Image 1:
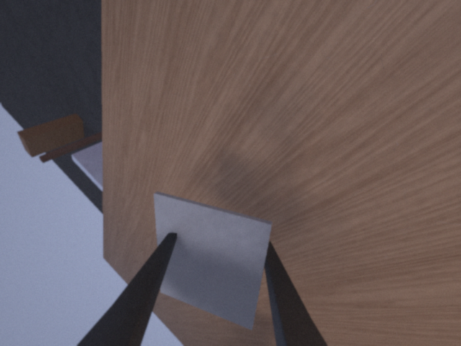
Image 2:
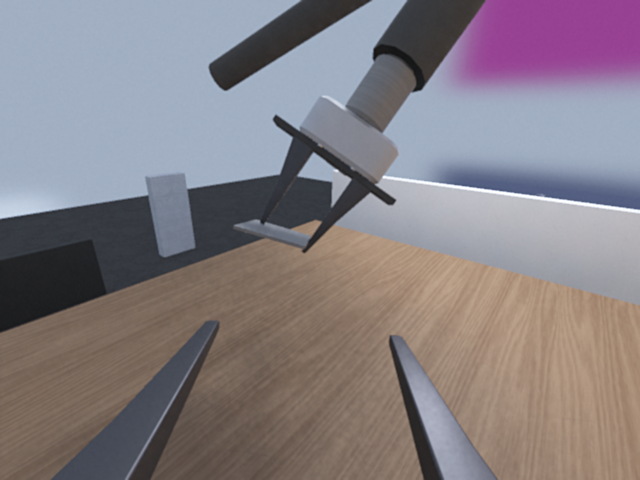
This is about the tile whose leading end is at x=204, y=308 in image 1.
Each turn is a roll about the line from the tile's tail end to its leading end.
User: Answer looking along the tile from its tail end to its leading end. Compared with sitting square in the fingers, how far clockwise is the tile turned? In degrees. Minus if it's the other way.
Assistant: 19

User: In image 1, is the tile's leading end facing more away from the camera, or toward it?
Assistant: away
